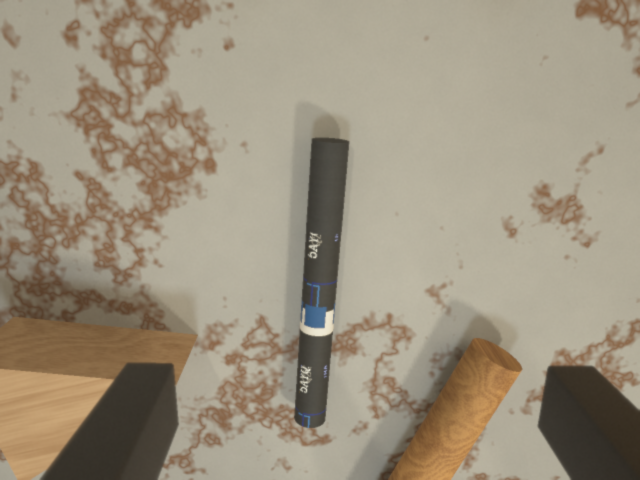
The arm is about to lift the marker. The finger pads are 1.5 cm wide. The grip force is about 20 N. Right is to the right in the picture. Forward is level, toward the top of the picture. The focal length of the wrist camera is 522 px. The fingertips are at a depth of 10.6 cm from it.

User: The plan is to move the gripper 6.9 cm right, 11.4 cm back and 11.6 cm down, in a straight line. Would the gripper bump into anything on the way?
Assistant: No.

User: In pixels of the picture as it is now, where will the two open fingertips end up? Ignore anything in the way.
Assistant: (400, 453) and (552, 454)

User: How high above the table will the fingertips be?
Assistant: 2.5 cm
